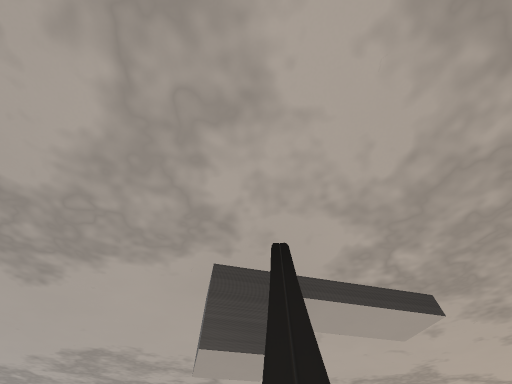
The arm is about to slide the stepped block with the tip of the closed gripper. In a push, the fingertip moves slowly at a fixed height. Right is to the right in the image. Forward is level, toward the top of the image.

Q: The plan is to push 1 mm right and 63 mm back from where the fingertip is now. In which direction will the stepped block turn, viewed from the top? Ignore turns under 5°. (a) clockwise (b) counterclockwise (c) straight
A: b
